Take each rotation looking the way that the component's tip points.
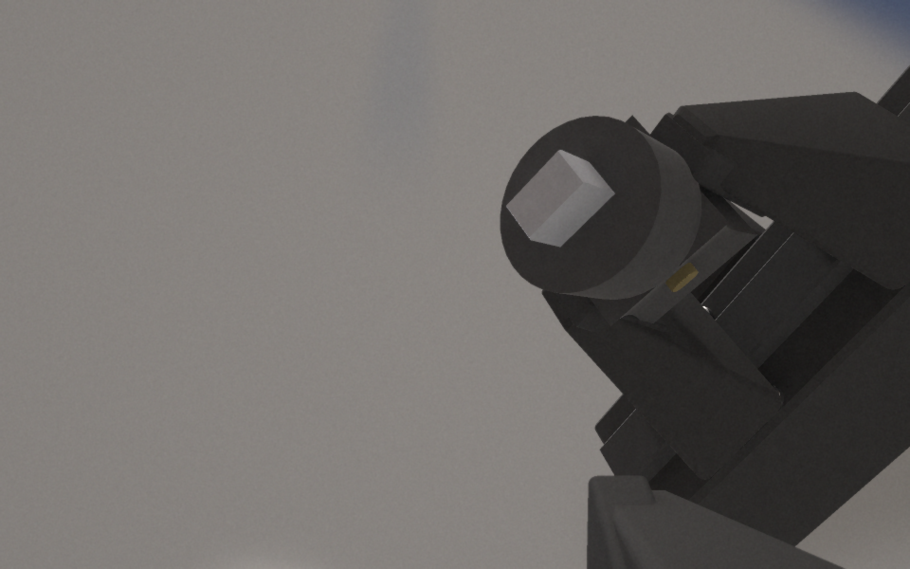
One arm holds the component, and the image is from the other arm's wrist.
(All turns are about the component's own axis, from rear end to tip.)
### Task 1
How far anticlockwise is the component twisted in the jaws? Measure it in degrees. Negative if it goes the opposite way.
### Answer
8

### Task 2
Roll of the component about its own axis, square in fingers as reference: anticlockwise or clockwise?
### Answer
Anticlockwise
